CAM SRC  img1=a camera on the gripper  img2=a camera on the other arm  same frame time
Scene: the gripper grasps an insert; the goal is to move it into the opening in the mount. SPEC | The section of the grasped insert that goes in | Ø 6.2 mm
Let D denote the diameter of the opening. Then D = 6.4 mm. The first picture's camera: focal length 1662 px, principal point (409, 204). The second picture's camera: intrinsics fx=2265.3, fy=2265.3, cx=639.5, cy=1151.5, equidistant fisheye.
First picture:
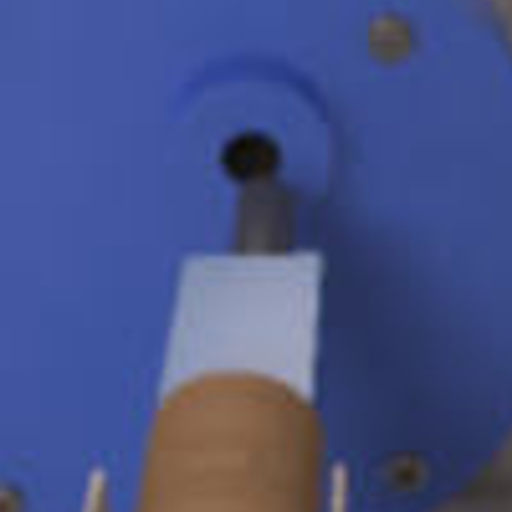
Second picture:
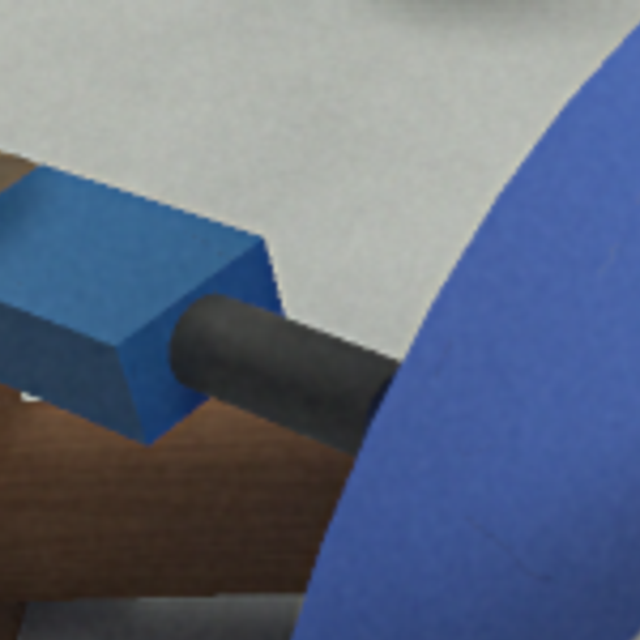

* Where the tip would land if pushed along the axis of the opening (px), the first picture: (265, 173)
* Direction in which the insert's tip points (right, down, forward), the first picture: [-0.01, -0.52, 0.85]
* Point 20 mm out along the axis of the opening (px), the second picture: (236, 315)
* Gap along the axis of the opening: 6.8 mm
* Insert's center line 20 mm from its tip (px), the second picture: (169, 326)
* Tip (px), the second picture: (399, 417)

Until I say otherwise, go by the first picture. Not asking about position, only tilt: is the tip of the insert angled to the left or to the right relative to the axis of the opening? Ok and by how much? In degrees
5 degrees right

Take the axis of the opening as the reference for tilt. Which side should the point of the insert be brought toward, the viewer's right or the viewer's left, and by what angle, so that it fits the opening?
The viewer's left, 5°
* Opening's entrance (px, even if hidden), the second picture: (506, 418)

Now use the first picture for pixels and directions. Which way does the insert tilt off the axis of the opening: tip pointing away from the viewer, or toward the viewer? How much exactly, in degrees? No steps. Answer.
5 degrees toward
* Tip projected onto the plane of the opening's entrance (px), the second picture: (494, 456)

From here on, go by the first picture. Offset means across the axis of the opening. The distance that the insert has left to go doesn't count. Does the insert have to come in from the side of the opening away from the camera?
Yes
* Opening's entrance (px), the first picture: (251, 159)
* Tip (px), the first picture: (266, 200)

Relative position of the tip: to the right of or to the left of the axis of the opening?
Right
